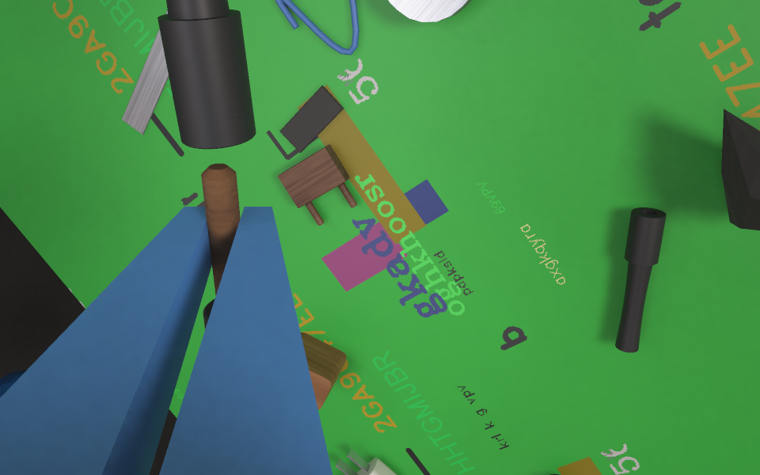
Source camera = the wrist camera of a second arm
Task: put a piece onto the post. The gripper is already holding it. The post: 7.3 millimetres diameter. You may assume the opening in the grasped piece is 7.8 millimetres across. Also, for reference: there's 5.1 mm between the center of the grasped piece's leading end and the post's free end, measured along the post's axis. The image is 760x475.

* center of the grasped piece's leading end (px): (219,137)
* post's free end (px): (217,166)
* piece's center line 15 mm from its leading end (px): (207,65)
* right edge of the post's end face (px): (227,165)
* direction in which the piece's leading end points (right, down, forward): [0.03, 0.88, 0.47]
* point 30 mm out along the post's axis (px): (201,16)
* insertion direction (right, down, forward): [-0.02, 0.88, 0.47]
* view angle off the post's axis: 69.5 degrees
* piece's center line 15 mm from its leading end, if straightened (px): (211,65)
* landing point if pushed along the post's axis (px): (221,159)
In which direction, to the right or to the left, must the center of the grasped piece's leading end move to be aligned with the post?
left
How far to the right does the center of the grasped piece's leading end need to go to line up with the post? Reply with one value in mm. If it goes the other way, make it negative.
-0.9
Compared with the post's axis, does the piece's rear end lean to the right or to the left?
left
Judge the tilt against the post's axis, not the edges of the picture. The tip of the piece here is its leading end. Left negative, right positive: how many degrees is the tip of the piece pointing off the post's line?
3.1°
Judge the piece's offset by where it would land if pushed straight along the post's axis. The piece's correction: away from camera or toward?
Toward the camera.
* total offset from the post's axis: 4.2 mm
